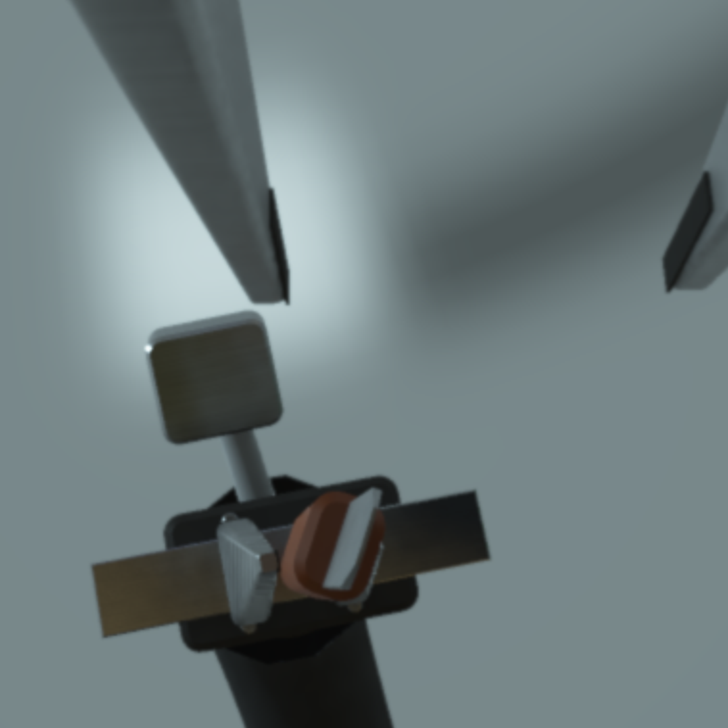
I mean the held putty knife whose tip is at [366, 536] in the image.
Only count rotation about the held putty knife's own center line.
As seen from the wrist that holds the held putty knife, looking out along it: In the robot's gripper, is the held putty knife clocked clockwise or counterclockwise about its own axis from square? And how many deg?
counterclockwise, 30°
